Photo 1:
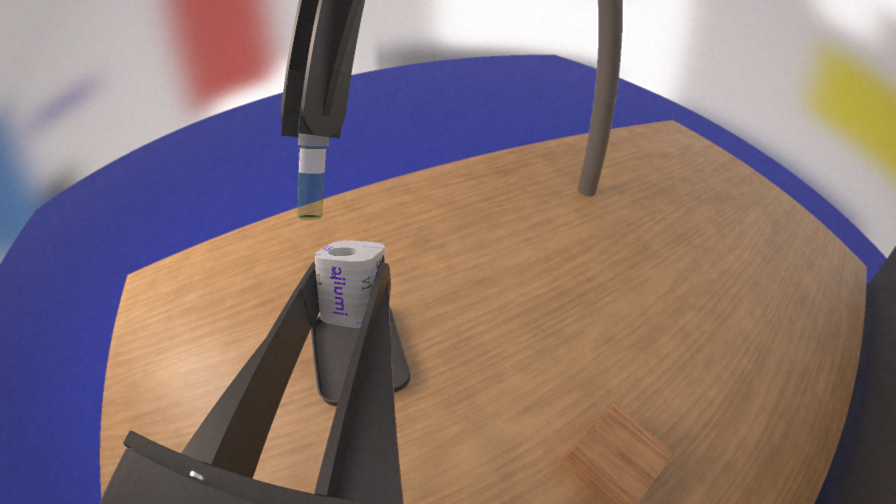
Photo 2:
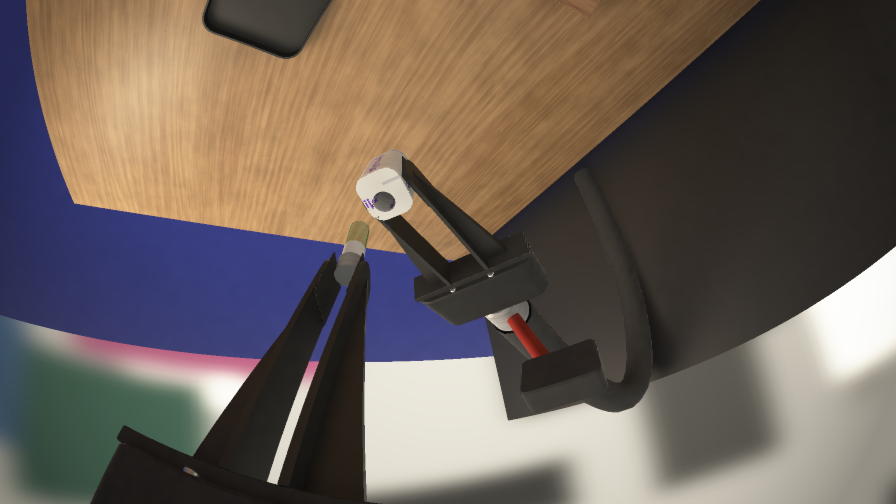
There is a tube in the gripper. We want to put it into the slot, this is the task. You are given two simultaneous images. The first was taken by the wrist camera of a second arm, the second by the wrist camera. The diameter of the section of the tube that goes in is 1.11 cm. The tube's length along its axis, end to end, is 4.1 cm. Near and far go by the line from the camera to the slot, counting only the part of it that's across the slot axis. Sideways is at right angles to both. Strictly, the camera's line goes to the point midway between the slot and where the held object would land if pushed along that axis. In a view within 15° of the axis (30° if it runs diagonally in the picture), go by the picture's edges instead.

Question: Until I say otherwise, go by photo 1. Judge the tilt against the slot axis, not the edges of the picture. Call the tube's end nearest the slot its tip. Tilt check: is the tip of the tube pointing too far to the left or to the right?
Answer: left
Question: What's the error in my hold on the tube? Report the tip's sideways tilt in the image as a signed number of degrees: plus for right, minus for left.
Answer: -4°
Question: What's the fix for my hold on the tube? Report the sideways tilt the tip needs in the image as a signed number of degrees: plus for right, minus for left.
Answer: 4°
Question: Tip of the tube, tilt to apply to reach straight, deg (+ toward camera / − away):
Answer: 4°
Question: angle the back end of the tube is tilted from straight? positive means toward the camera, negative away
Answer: +4°
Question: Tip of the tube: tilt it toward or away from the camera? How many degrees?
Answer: Toward, 4°
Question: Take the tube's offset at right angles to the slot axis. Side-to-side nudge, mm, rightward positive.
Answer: 14 mm
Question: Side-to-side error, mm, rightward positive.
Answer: -14 mm
